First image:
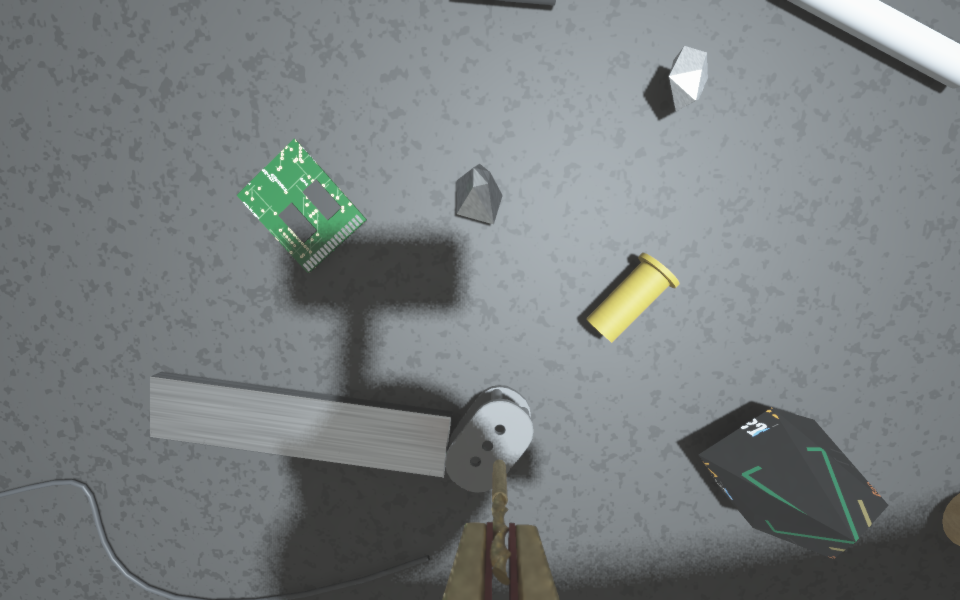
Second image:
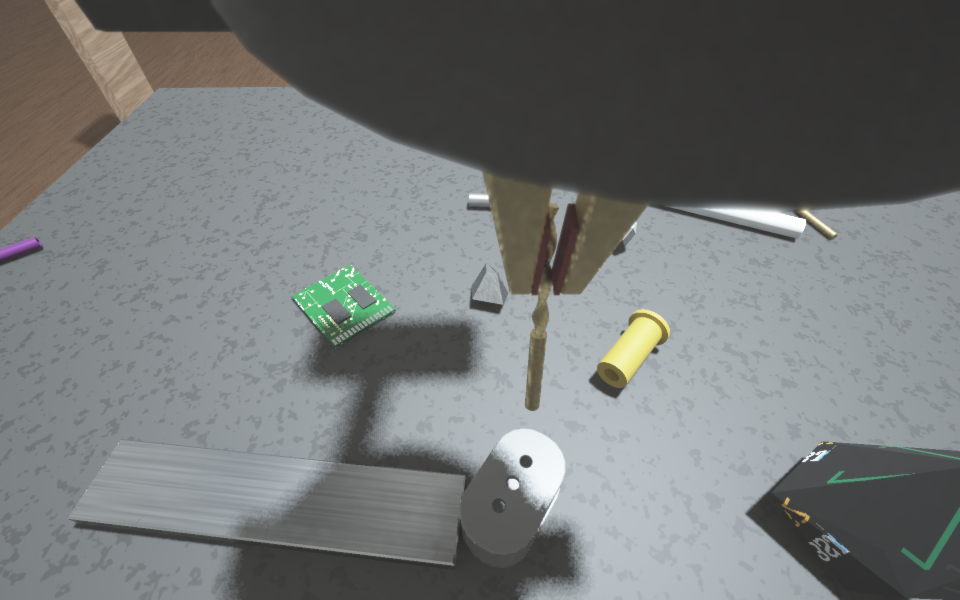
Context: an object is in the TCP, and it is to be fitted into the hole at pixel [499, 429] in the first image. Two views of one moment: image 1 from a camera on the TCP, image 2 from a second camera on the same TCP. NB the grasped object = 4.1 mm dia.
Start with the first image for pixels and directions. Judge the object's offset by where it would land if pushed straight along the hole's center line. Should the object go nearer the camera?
No

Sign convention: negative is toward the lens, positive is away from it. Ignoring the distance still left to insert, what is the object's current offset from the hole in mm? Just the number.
-3.0

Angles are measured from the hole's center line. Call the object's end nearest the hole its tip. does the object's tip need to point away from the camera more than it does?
no

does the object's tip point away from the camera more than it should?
yes
